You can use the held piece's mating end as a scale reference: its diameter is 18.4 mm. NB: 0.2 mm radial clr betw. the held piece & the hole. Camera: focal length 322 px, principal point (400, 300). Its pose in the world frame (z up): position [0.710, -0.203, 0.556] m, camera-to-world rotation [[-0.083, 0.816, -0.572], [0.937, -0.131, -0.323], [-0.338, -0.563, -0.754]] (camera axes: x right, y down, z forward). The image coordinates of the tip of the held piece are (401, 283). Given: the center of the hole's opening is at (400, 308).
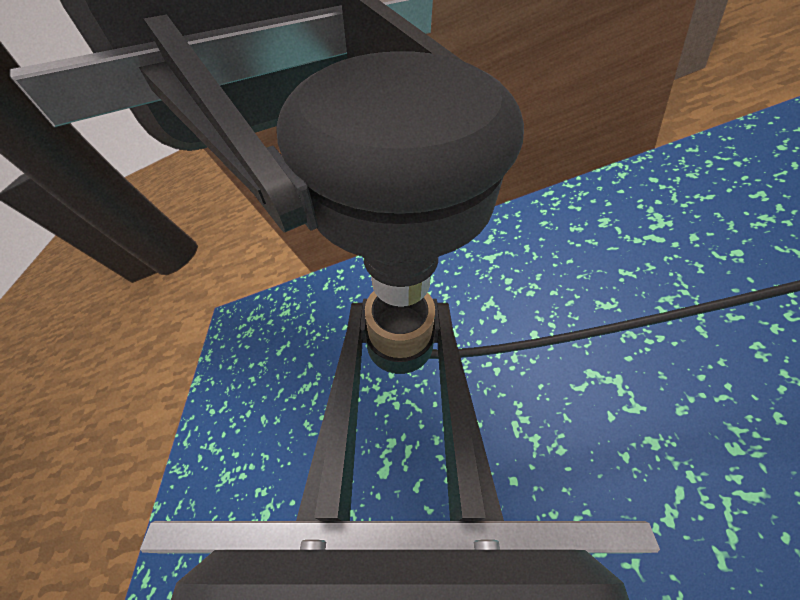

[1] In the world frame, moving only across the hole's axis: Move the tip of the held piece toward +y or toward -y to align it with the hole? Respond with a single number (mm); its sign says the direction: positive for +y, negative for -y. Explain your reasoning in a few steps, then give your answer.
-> Move to the right ≈ -0.4 mm, along [-0.08, 0.94, -0.34]
Move further from the camera ≈ -1.2 mm, along [-1.00, -0.07, 0.04]
y: -0.4 × 0.94 + -1.2 × -0.07 = -0.3 mm
Answer: -0.3
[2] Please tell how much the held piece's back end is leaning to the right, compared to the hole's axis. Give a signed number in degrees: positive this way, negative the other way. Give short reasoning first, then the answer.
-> Leading end at (401, 283)
50 mm back along its center line: (400, 126)
If it were straight, that would be at (401, 125)
The difference has a component of 1.8 px to the left
At about 5.24 px/mm, that's 1.8 / 5.24 = 0.3 mm
Its back end leans asin(0.3 / 50) = 0° that way
Answer: 0
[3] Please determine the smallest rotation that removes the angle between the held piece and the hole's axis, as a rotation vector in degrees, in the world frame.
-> [0, 0, 0]
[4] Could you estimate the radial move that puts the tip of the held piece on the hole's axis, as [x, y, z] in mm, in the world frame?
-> [1.3, -0.3, 0.1]
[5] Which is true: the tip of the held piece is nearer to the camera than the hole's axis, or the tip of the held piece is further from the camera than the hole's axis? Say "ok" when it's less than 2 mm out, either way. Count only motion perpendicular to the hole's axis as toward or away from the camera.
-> ok
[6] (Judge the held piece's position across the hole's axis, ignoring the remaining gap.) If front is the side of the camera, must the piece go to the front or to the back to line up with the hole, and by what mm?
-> To the front, 1.2 mm.
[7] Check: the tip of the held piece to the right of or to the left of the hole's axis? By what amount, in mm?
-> 0.4 mm right
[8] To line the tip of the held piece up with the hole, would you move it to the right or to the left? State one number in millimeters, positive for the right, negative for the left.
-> -0.4
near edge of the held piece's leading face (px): (401, 306)
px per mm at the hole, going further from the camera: 2.4
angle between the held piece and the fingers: 90°
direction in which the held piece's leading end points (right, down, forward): [0.01, 0.56, 0.83]
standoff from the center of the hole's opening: 13.2 mm
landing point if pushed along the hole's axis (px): (401, 305)
